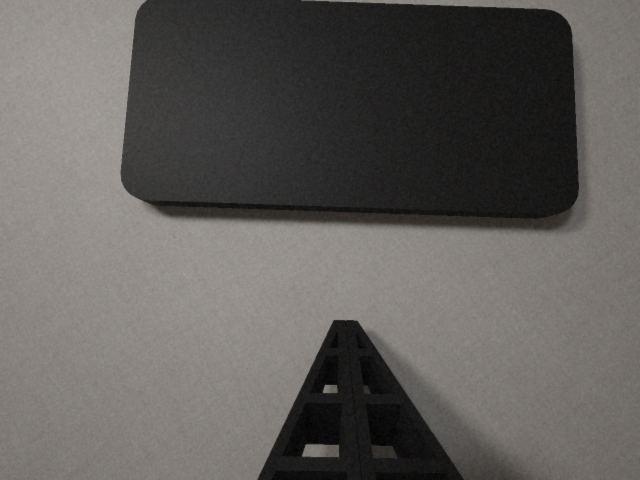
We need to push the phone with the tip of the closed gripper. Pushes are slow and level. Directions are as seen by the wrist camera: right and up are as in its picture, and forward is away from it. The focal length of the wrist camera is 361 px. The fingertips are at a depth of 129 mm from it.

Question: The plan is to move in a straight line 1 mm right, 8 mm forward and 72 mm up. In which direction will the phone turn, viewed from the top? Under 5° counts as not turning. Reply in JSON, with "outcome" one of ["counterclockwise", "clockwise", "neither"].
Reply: {"outcome": "neither"}

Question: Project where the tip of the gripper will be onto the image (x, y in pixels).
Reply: [345, 135]

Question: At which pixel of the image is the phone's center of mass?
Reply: [350, 107]
